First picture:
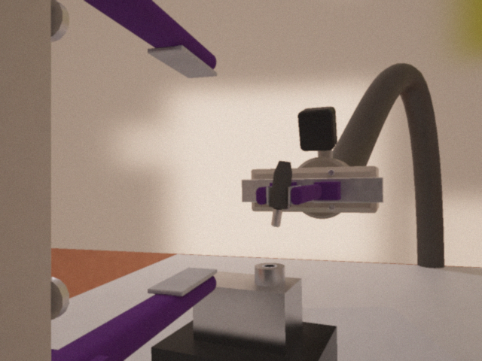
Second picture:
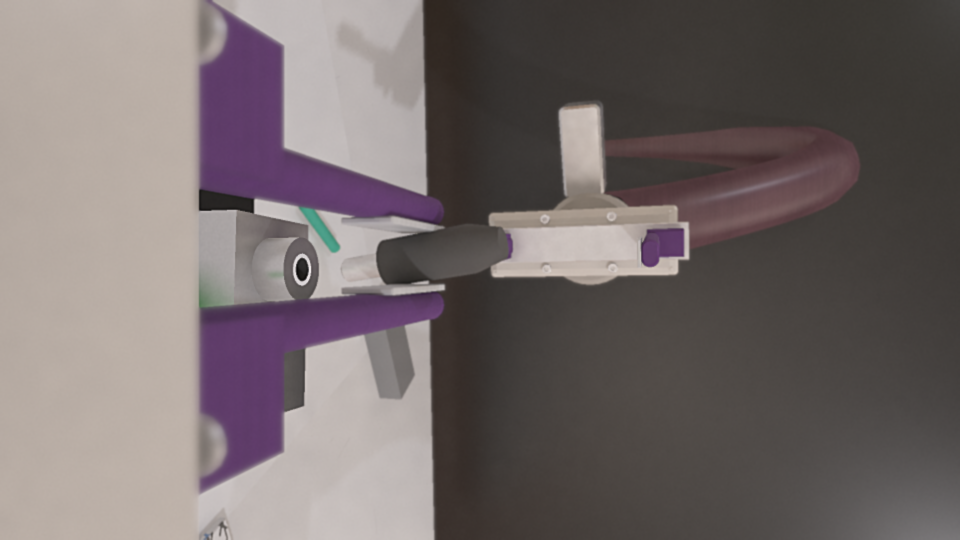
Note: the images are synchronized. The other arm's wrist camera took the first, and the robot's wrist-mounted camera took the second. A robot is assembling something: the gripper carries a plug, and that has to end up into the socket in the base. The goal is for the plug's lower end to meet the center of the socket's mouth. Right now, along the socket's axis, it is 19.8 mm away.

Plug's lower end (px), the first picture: (275, 226)
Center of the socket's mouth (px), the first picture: (269, 266)
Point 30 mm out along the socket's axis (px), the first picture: (268, 211)
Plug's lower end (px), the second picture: (345, 270)
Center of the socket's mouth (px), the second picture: (302, 269)
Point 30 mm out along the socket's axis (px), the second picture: (409, 269)
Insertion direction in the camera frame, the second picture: [-0.96, 0.00, 0.27]
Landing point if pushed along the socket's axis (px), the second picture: (270, 270)
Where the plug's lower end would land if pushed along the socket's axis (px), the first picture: (276, 260)

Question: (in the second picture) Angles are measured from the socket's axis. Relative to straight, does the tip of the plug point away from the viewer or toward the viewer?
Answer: away

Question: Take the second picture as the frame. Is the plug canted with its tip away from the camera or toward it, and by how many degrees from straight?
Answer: Tip away from the camera, 3°

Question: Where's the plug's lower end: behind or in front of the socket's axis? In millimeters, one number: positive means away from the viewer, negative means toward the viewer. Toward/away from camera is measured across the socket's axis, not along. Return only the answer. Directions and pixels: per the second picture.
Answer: -13.6

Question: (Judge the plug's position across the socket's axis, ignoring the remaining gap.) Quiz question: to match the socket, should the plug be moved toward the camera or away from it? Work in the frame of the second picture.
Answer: Away from it

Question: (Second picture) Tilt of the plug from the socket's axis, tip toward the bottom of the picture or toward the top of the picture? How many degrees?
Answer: 9 deg down

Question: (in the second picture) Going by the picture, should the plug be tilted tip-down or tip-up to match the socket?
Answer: tip-up
